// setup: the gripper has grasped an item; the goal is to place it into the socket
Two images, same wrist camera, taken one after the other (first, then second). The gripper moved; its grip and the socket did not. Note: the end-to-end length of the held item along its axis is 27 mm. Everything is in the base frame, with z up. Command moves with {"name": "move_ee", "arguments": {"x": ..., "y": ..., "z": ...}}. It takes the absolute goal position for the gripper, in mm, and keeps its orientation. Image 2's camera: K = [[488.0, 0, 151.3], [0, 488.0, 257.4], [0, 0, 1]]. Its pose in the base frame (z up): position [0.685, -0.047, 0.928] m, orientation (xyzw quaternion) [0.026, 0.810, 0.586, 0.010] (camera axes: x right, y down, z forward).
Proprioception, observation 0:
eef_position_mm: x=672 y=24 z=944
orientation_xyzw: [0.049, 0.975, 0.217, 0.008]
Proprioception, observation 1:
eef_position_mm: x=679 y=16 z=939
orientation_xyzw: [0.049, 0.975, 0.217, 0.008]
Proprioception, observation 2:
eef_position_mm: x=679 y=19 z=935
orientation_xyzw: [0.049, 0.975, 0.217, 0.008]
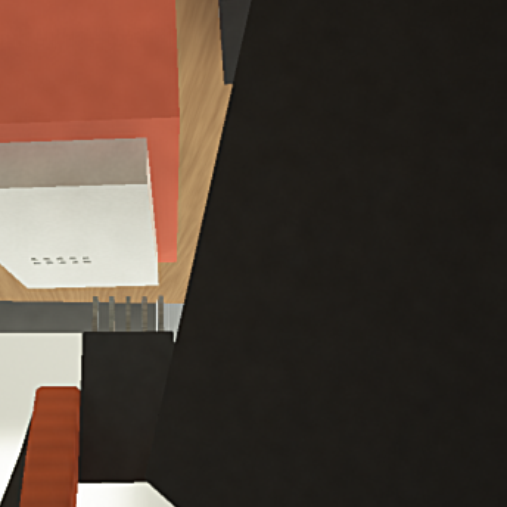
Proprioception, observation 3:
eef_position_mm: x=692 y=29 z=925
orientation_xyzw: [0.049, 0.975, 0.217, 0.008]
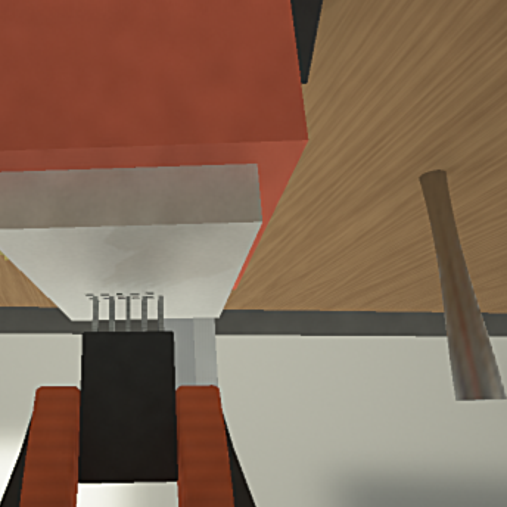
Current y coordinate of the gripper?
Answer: 29

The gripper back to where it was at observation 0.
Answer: {"name": "move_ee", "arguments": {"x": 672, "y": 24, "z": 944}}
